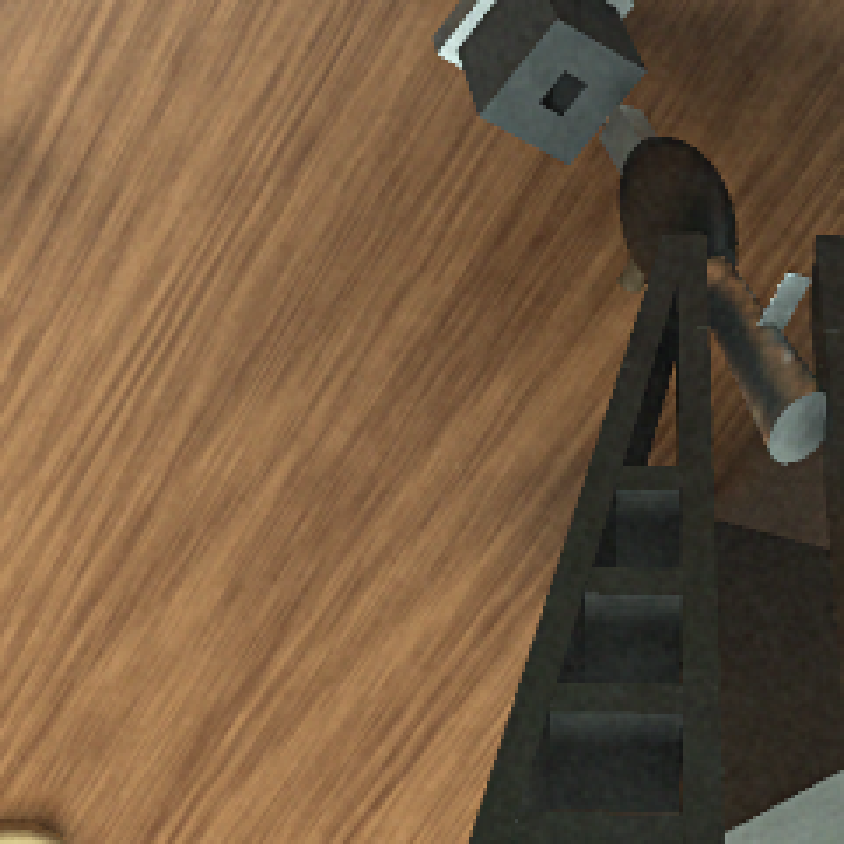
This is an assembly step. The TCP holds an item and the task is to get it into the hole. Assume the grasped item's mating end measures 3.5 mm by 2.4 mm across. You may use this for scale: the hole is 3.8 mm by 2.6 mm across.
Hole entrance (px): (563, 93)
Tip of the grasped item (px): (619, 122)
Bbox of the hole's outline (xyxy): [538, 70, 588, 116]
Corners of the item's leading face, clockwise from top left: (616, 101), (640, 108), (622, 143), (598, 136)
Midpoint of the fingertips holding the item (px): (758, 272)
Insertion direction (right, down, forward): [-0.23, -0.55, 0.80]
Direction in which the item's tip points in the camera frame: [-0.29, -0.50, 0.81]
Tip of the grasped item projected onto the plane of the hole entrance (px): (604, 89)
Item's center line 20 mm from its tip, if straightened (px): (681, 261)

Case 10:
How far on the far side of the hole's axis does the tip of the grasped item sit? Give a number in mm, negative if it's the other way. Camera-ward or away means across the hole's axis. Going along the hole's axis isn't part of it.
+1.3

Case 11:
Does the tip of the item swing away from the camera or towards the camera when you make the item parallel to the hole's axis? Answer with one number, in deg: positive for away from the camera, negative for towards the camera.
-1

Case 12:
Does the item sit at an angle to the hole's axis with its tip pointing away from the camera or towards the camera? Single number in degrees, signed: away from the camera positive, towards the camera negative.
+1

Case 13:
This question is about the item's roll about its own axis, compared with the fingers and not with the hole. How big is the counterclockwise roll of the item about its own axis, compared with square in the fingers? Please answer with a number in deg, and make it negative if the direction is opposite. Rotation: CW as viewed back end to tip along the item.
-26

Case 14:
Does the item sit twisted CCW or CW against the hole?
It sits twisted 12° CCW.

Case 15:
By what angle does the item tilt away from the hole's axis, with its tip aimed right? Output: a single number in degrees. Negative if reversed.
-4

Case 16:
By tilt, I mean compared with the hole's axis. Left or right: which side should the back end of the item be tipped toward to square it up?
Left
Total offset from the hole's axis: 3.7 mm
